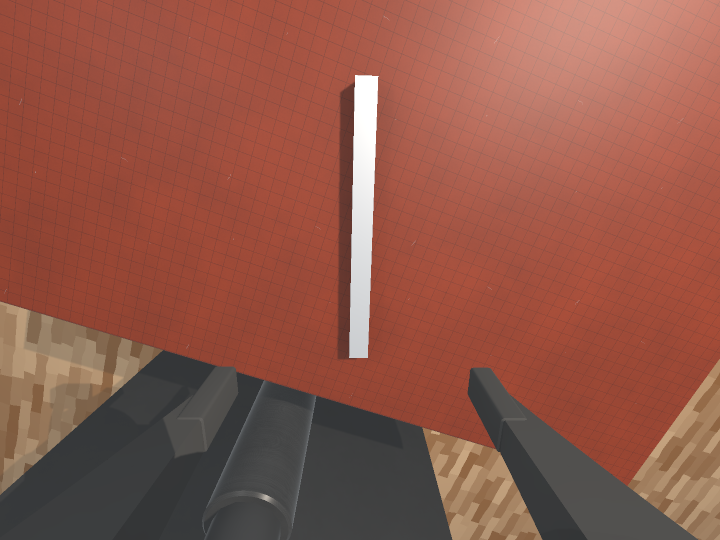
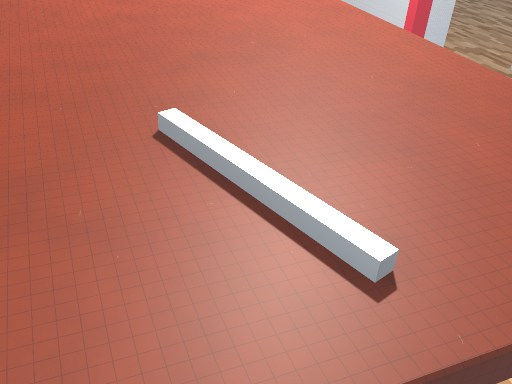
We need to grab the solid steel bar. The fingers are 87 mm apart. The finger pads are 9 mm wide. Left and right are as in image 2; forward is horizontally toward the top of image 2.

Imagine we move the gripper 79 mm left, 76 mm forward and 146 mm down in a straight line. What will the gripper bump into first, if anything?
Nothing
